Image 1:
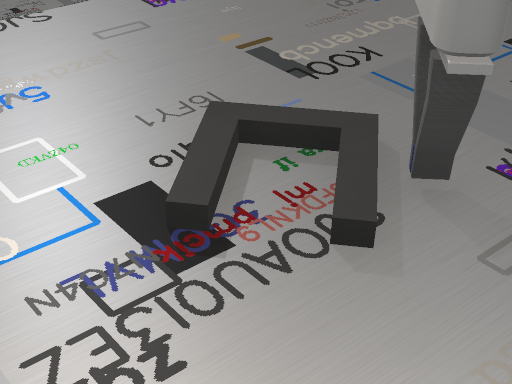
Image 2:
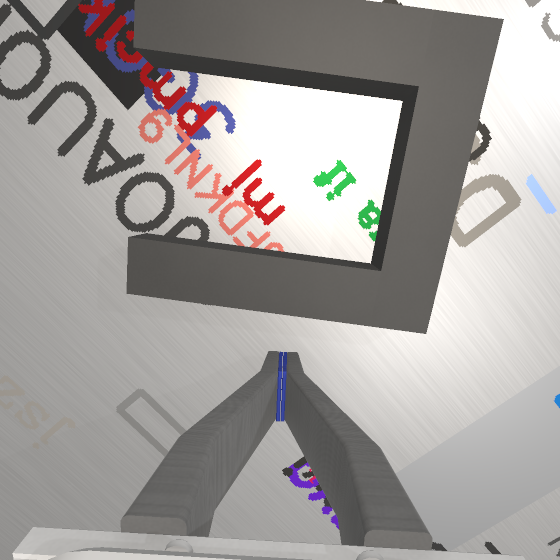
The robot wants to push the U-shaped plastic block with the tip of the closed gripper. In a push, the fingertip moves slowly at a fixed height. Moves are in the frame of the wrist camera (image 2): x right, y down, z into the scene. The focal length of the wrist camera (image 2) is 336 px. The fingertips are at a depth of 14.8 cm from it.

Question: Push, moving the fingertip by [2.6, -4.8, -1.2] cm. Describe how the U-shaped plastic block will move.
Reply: It slides, and turns counterclockwise by about 10° (seen from above).
